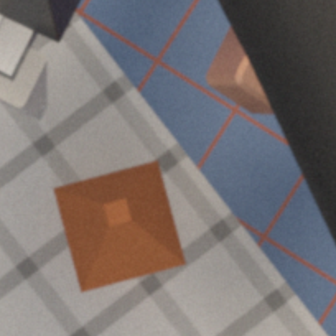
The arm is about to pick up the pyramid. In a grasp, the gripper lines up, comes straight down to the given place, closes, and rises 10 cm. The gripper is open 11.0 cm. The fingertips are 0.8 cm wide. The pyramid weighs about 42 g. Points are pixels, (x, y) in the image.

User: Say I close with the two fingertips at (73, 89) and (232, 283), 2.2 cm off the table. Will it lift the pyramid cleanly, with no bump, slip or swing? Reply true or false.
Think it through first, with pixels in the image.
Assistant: Way in: clear.
The fingers overlap it by 0.6 cm from their tips.
They meet a corner or a slope.
That's too steep for friction to hold.
Answer: false
